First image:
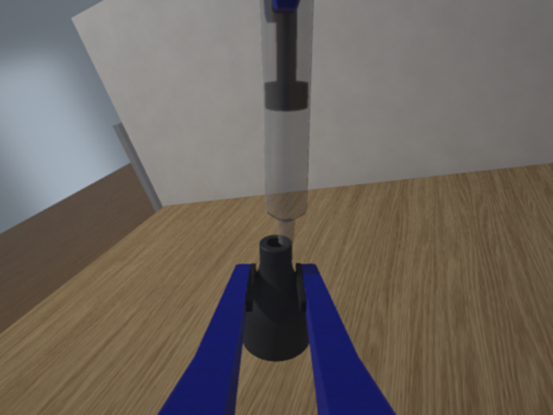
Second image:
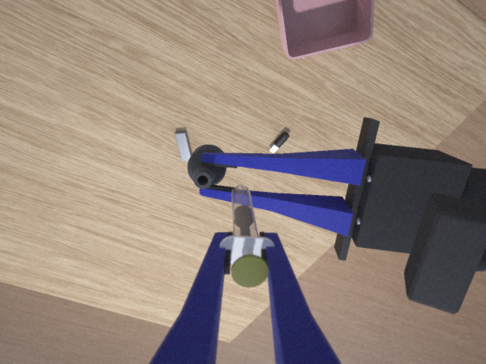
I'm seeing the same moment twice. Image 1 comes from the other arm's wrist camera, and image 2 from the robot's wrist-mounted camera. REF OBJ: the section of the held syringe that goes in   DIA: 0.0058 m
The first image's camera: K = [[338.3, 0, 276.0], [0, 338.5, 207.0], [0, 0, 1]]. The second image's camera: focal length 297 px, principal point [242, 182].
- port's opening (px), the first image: [275, 242]
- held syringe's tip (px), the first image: [286, 241]
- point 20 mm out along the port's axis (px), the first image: [275, 198]
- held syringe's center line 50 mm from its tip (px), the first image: [286, 76]
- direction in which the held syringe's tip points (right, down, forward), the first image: [0.01, 0.89, 0.45]
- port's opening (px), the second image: [202, 180]
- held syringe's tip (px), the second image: [240, 187]
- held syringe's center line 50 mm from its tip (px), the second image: [243, 220]
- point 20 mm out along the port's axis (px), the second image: [199, 189]
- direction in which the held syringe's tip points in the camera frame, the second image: [-0.05, -0.35, 0.94]
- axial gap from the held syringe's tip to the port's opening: 17.0 mm
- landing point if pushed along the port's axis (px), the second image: [239, 179]
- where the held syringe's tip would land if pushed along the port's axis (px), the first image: [285, 284]
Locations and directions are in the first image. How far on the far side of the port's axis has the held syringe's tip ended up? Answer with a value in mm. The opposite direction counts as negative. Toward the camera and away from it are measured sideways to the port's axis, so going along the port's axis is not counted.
-27.9
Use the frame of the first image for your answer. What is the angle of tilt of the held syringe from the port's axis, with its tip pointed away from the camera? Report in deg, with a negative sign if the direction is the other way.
2
